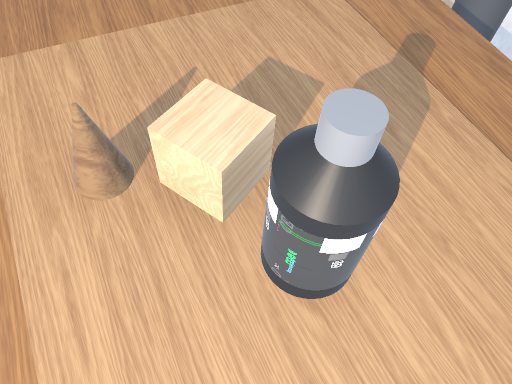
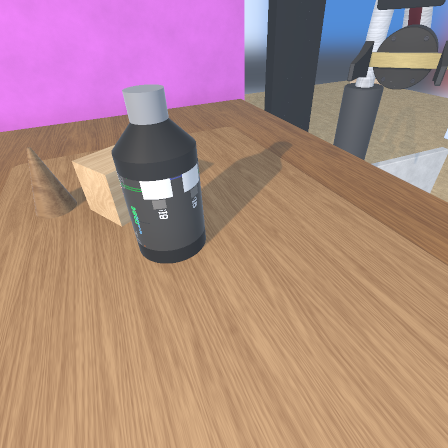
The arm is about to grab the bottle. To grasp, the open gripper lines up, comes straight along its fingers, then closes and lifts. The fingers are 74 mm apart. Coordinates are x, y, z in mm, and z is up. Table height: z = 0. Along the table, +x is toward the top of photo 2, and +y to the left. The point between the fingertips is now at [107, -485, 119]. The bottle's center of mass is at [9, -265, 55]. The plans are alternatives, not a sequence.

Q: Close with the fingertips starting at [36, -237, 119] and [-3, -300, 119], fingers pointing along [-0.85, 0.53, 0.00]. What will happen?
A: It slips out of the fingers as they lift.

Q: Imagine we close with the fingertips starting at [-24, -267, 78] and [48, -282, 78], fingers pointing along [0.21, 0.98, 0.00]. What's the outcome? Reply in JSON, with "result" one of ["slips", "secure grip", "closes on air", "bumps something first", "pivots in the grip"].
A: {"result": "secure grip"}

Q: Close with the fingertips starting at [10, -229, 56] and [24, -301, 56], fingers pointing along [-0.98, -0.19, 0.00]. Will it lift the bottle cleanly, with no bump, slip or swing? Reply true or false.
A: false
